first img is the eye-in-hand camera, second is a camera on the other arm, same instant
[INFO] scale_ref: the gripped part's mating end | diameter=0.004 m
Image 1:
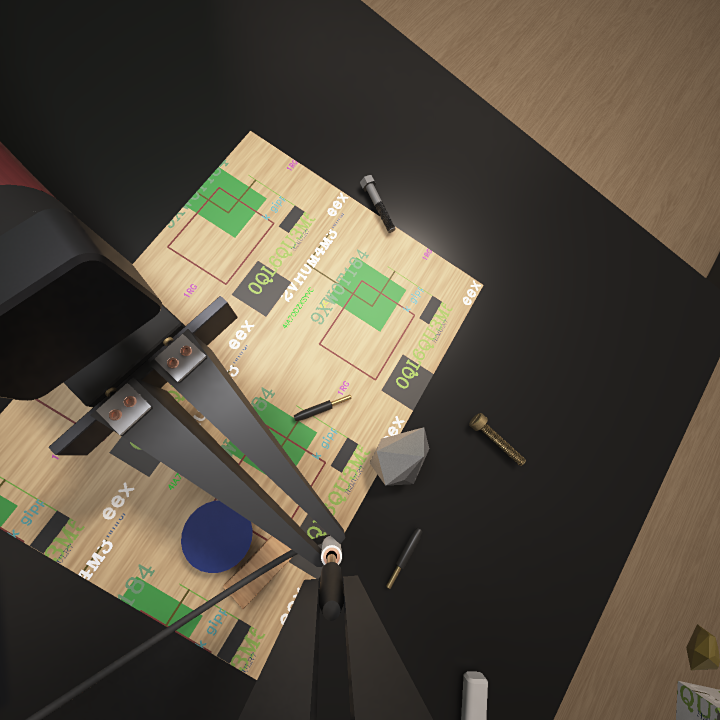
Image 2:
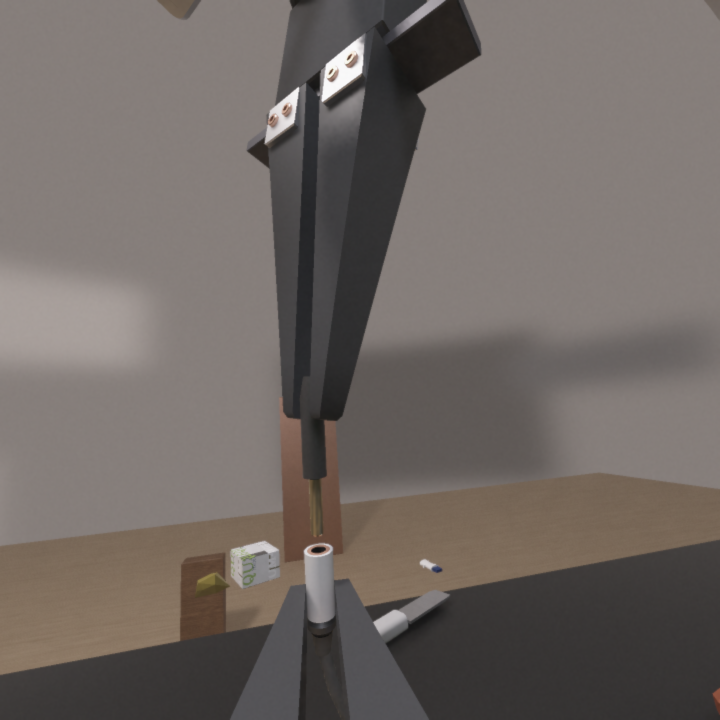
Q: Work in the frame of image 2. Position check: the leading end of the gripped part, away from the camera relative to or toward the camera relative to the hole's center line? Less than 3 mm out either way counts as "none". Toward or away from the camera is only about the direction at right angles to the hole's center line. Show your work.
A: Image 2: leading end at (317, 534), hole at (318, 549)
Image 1: leading end at (331, 559), hole at (331, 556)
Let g be the gap along the axis, d the offset away from image 2's camera, and s the offset to the right in image 2
s ≈ -0.1 mm
In image 2 it looks 4.2 mm out along the axis: 0.92 g + 0.4 d = 4.2
In image 1 it looks -0.1 mm across the axis (right is positive): 0.74 d - 0.68 s = -0.1
Solving: g = 4.7 mm, d = -0.2 mm
Answer: none
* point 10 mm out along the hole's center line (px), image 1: (331, 563)
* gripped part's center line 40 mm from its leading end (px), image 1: (331, 597)
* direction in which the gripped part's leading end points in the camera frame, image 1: [-0.08, 0.25, 0.97]
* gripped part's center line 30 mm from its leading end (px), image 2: (313, 437)
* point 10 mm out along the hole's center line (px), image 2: (317, 517)
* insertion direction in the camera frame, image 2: [0.06, 1.00, -0.07]
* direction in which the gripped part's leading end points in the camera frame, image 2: [0.05, 1.00, -0.07]
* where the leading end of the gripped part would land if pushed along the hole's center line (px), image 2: (318, 550)
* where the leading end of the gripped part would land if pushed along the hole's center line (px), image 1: (331, 556)
